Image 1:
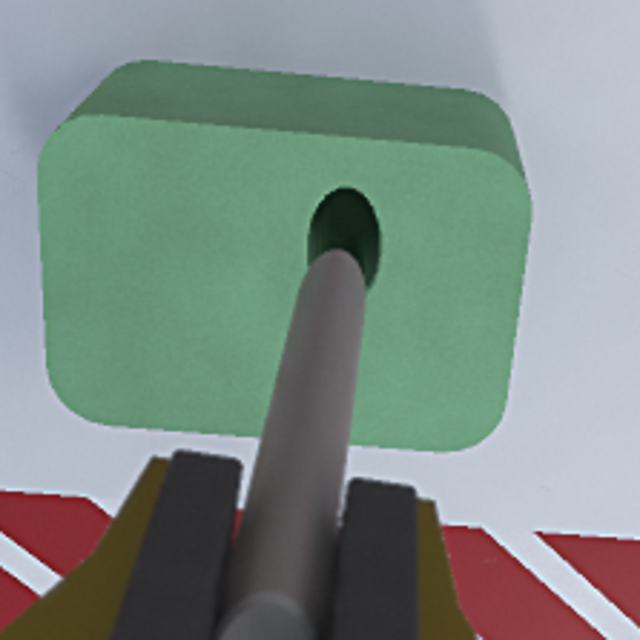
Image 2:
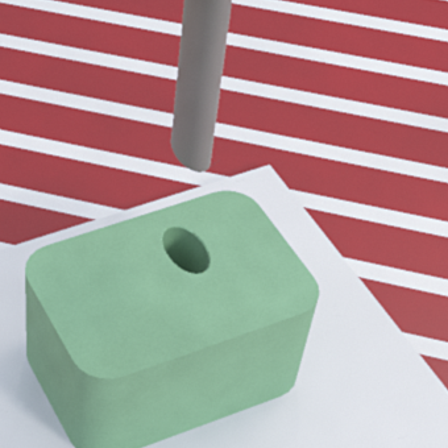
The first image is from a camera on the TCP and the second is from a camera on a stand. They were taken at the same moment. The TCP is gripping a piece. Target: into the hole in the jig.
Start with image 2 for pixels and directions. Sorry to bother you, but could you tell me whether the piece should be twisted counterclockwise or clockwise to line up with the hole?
Counterclockwise
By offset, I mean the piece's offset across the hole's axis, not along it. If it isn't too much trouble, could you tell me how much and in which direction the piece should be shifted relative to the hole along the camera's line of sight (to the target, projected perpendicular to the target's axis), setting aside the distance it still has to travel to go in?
3 mm toward the camera
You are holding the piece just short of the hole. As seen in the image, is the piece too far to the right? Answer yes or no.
No
